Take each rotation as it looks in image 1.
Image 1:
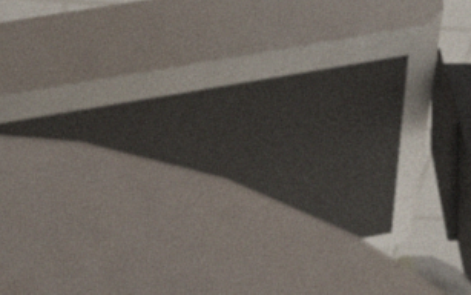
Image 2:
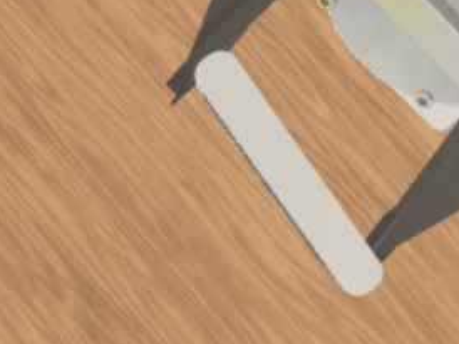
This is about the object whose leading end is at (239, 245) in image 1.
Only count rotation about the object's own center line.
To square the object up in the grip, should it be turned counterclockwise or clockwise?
Clockwise

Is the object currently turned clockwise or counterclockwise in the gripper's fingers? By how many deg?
Counterclockwise, 11°
